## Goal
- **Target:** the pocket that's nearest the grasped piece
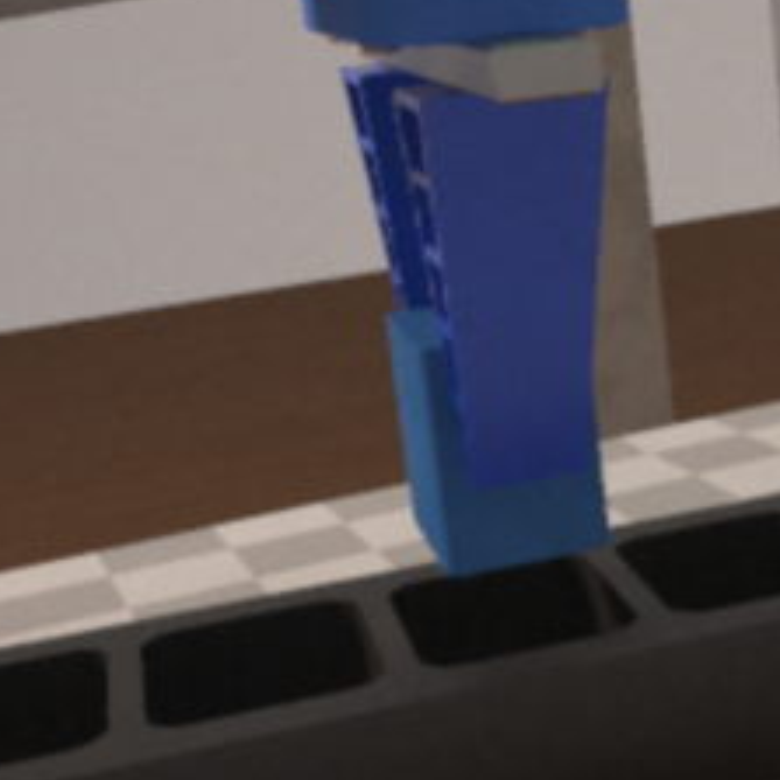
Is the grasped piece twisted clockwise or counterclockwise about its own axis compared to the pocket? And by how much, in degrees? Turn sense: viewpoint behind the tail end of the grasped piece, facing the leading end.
0°

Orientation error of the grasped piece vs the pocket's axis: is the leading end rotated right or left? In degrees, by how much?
0°

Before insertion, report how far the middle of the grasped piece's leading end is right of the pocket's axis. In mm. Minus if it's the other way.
1.3
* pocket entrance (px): (508, 605)
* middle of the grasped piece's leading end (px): (509, 531)
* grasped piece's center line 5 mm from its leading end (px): (504, 496)
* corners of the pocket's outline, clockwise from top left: (382, 587), (579, 548), (647, 625), (424, 674)
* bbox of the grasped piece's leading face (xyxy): [412, 490, 614, 578]
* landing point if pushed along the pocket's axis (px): (518, 602)
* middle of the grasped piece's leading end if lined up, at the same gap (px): (499, 534)
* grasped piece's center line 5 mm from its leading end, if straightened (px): (504, 496)
